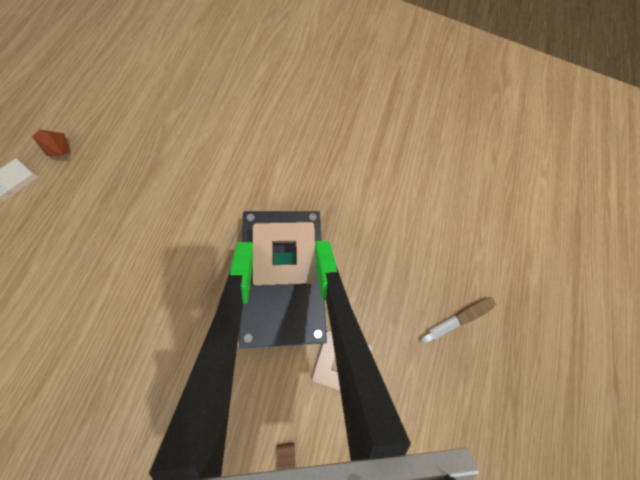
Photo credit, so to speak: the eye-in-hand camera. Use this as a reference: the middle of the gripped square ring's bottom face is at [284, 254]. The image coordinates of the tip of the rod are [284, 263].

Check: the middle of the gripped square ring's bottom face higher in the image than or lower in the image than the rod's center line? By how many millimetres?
higher, 4.8 mm
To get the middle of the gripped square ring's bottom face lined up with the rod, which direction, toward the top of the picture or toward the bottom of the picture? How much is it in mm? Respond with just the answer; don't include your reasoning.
down, 4.8 mm
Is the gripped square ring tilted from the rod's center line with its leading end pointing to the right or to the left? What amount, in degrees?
right, 2°
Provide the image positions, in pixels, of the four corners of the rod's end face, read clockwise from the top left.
[273, 253], [294, 252], [295, 273], [273, 274]
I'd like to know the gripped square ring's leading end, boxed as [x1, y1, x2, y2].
[254, 224, 315, 285]
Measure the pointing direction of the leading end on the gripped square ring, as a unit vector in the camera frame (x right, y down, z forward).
[-0.08, 0.21, 0.97]
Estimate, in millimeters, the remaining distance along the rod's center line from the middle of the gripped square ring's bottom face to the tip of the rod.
Unclear from nearly end-on: probably 0 to 16 mm. A look from the side would settle it.
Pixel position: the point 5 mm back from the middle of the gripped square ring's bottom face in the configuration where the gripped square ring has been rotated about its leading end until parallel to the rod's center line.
[284, 252]
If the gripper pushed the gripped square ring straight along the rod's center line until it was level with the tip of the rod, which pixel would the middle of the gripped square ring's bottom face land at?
[284, 256]
